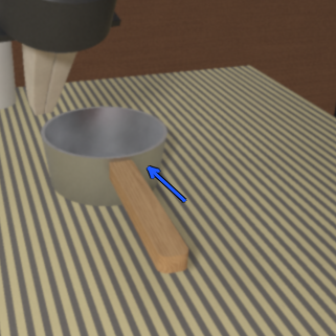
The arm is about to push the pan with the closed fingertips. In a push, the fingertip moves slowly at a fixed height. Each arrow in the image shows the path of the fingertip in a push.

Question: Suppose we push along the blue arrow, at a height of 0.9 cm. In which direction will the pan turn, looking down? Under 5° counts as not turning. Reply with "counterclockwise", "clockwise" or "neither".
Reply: counterclockwise
